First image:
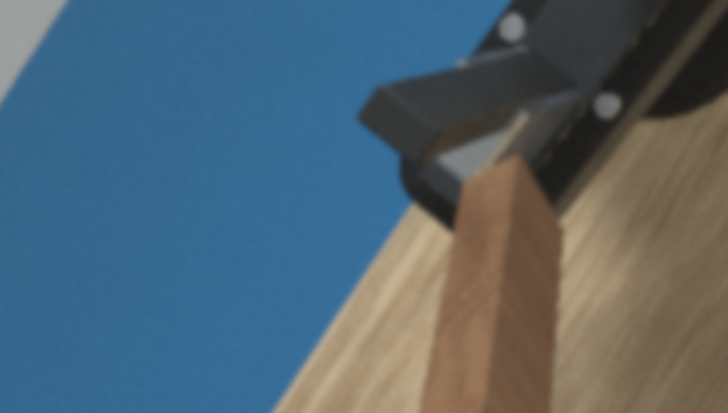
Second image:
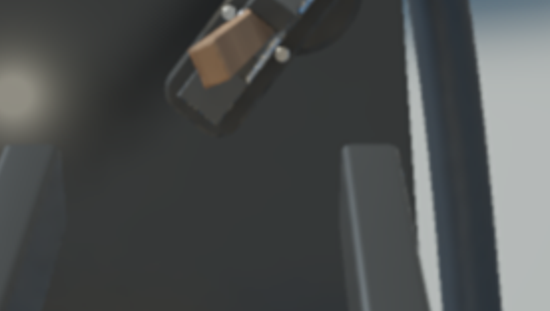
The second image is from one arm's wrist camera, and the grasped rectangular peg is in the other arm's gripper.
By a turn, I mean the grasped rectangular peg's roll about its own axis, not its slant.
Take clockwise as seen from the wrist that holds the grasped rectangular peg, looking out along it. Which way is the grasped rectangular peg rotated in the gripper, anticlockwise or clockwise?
Anticlockwise

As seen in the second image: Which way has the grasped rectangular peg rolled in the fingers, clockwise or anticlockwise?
Clockwise

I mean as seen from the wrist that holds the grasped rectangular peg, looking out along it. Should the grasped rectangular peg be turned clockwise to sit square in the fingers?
Yes
